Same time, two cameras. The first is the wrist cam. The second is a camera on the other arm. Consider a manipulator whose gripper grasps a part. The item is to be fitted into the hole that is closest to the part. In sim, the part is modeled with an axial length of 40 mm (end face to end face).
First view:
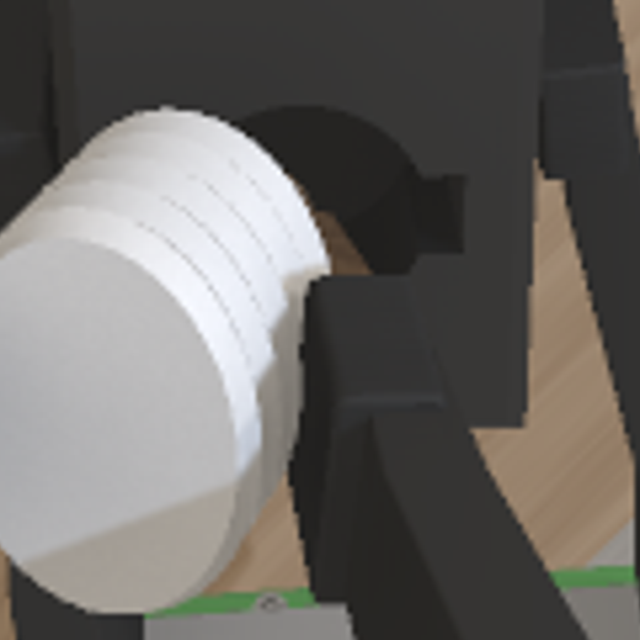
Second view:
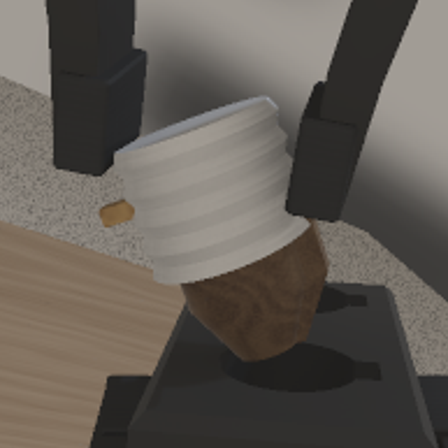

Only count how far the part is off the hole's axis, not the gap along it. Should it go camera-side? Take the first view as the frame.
No.

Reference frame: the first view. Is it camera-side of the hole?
Yes.

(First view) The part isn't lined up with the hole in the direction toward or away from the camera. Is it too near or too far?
Too near

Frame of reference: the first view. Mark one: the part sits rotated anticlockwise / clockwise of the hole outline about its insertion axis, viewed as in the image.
clockwise

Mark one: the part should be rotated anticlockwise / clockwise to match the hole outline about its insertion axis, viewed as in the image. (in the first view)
anticlockwise

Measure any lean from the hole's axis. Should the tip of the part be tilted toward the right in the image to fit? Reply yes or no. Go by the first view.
no

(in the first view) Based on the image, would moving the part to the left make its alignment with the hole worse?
Yes

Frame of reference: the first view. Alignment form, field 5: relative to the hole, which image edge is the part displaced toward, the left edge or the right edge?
Left edge

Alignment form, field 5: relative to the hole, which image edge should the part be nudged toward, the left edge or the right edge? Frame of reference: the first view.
Right edge
